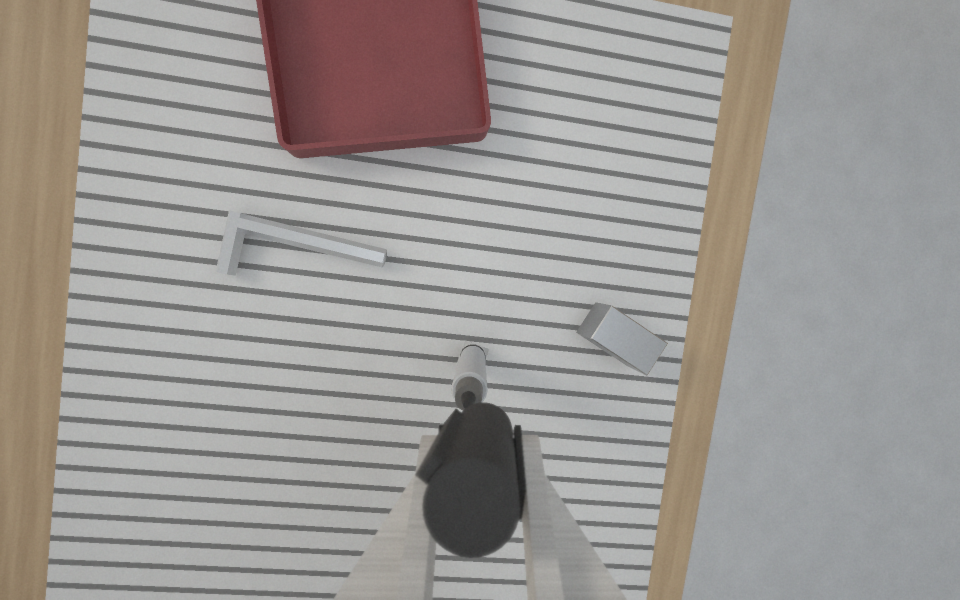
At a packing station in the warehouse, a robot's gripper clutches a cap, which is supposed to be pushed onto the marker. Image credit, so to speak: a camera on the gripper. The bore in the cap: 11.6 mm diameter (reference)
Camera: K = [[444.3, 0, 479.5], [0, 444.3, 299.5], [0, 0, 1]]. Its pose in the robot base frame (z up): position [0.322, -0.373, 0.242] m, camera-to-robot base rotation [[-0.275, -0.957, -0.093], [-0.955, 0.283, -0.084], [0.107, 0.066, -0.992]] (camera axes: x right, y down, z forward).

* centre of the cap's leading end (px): [483, 431]
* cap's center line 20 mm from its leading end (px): [479, 454]
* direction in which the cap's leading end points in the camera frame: [0.05, 0.04, 1.00]
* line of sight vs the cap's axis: 14°
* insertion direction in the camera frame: [0.00, -0.03, 1.00]
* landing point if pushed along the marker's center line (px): [482, 406]
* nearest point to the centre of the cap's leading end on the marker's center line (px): [465, 429]
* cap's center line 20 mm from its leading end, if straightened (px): [484, 460]
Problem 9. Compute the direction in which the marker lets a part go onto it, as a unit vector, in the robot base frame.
[-0.07, -0.09, -0.99]
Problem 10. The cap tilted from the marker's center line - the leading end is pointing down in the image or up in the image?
down
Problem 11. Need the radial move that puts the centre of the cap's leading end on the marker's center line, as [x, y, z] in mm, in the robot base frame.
[1.8, 4.5, -0.5]
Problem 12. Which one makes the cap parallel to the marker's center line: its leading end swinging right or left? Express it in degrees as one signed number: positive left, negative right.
+3
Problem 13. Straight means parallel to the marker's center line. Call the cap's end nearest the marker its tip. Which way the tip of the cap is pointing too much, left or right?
It points too much to the right.
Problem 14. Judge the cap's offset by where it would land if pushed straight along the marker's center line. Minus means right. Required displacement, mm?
5 mm
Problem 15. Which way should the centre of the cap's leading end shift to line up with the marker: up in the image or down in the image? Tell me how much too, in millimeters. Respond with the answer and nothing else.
0 mm
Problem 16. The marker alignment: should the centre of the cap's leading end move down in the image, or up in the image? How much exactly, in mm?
0 mm
